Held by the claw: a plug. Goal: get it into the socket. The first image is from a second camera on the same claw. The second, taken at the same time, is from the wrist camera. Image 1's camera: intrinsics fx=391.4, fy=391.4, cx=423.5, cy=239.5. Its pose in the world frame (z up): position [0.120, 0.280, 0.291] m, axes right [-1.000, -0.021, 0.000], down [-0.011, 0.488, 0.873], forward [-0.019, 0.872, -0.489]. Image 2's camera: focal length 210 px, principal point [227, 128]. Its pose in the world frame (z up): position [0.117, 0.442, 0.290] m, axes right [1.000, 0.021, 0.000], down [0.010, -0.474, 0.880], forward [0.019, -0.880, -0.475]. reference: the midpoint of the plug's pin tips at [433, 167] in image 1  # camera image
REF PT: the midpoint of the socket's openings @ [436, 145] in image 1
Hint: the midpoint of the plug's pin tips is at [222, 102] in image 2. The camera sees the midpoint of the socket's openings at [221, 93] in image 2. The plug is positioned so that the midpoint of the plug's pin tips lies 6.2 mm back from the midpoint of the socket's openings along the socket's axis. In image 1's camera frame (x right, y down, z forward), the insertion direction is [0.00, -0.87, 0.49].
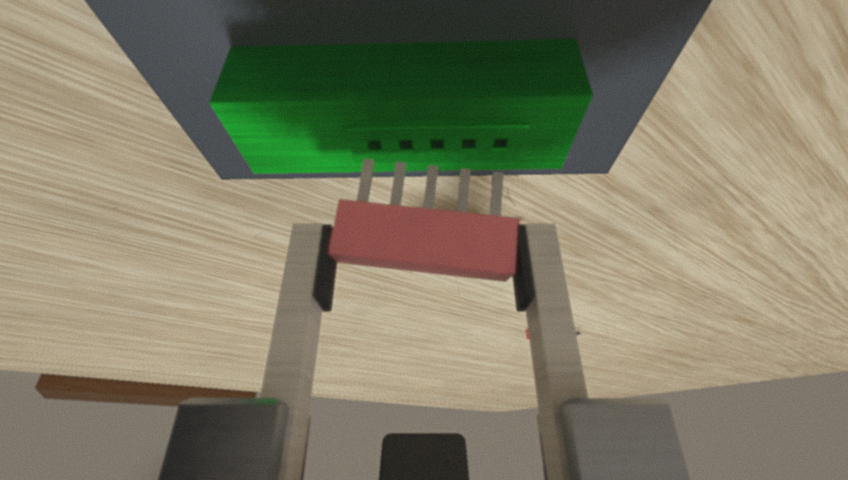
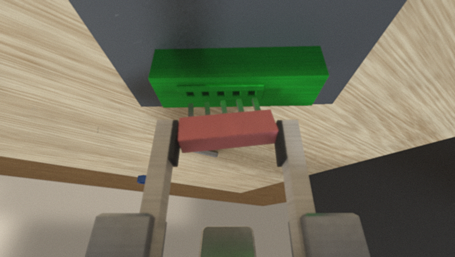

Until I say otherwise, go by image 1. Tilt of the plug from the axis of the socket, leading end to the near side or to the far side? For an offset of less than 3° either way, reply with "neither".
near side
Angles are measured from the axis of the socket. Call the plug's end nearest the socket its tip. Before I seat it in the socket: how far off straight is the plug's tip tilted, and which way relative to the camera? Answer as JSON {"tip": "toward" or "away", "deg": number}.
{"tip": "toward", "deg": 13}
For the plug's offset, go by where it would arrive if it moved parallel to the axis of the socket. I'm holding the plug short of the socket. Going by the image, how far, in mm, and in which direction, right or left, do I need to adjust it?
1 mm, right
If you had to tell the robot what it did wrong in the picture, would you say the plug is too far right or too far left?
I'd say it's too far left.
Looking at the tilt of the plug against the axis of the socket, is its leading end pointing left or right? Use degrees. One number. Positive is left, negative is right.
-7
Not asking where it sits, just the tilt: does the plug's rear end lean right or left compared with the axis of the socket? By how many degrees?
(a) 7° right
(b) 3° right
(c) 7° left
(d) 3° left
c
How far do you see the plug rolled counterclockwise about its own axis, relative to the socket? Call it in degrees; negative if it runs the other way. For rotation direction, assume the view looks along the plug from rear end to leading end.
-1
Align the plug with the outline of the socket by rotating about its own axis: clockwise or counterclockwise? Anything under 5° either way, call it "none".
none
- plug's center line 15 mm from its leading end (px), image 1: [426, 225]
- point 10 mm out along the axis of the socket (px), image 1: [437, 177]
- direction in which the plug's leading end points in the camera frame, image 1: [0.12, -0.95, 0.28]
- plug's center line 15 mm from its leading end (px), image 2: [226, 124]
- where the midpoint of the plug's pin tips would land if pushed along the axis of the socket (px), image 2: [223, 92]
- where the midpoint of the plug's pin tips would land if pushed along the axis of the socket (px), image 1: [432, 149]
